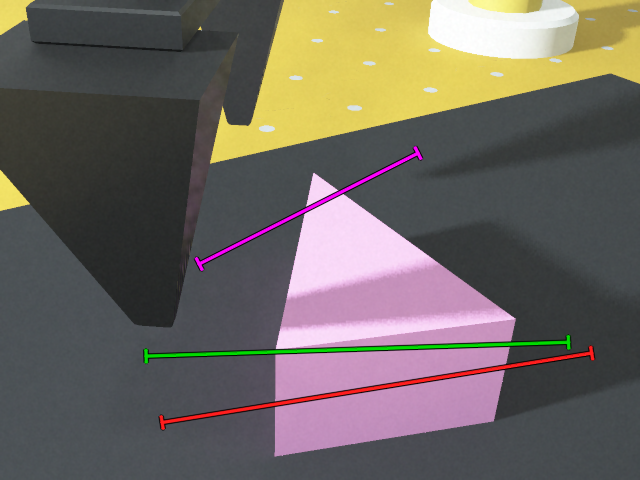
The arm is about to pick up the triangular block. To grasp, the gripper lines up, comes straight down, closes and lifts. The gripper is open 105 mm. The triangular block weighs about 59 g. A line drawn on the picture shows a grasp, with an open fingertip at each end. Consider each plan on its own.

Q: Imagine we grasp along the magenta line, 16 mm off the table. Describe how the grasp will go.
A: A finger catches its edge, and pushes it aside.

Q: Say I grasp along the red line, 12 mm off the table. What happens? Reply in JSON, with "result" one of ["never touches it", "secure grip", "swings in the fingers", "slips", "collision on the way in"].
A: {"result": "secure grip"}
